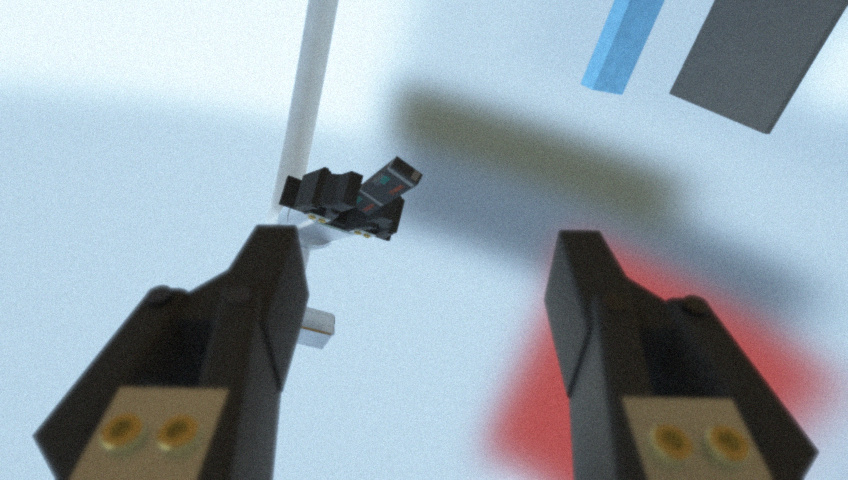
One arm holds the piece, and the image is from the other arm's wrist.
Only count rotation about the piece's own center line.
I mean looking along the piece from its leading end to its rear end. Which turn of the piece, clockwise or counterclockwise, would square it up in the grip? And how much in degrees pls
16 degrees counterclockwise

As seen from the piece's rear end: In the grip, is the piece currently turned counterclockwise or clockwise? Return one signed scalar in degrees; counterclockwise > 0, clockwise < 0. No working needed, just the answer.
16

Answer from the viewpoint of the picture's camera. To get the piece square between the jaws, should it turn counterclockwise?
Yes

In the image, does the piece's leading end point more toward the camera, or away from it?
Toward

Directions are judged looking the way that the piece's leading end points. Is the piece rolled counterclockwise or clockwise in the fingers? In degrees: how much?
16 degrees counterclockwise
